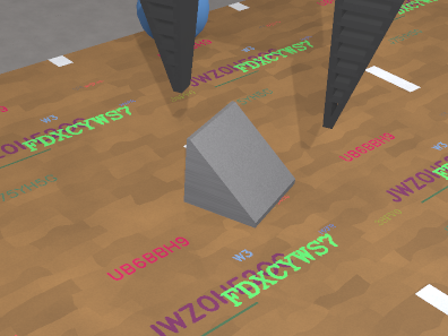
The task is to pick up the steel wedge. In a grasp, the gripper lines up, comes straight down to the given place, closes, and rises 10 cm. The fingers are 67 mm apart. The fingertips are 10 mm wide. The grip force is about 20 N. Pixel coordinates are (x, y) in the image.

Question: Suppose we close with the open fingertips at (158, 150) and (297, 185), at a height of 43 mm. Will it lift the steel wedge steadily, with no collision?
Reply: No.
